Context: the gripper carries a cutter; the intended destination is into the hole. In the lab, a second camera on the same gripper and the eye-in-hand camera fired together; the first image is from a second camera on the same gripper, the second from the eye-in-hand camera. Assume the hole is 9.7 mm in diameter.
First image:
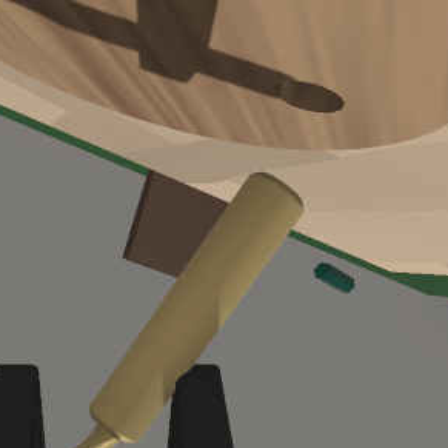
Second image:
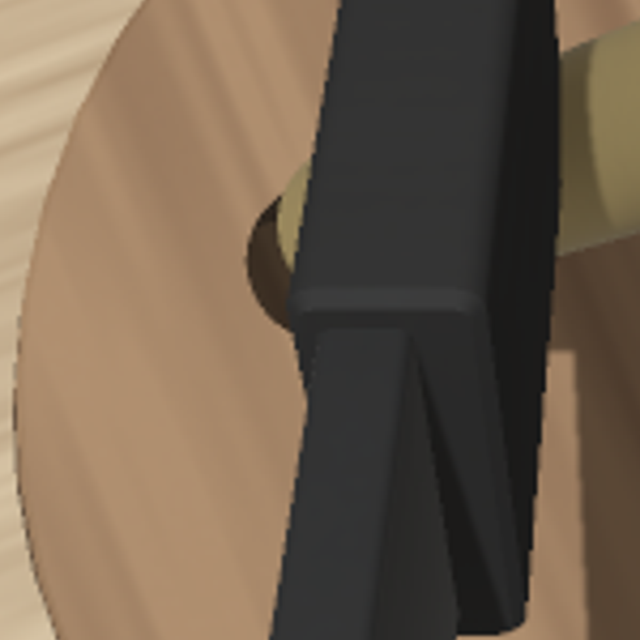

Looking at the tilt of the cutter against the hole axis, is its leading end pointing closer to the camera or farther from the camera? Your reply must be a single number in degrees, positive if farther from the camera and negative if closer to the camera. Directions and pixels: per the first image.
-1
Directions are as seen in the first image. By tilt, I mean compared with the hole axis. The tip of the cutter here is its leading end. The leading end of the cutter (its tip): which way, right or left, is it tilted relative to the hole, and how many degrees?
Right, 18°
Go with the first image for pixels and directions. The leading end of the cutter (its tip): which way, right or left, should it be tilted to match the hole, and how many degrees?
Left, 18°
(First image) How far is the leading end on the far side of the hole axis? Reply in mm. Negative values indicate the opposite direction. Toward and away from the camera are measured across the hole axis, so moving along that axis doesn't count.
0.6
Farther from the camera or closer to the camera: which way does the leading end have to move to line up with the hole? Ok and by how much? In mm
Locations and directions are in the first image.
closer, 0.6 mm
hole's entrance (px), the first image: (308, 97)
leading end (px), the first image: (280, 188)
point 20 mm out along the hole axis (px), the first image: (259, 245)
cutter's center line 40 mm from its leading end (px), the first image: (115, 421)
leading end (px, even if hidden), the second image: (348, 230)
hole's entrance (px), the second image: (328, 260)
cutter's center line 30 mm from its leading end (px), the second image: (631, 130)
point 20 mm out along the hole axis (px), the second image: (375, 225)
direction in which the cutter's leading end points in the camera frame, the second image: [-0.57, 0.18, 0.80]
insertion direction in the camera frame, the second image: [-0.29, 0.14, 0.95]
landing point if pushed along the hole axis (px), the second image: (322, 251)
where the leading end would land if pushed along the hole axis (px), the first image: (310, 99)
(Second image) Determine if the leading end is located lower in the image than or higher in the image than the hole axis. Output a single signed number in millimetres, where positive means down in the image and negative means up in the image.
-0.5
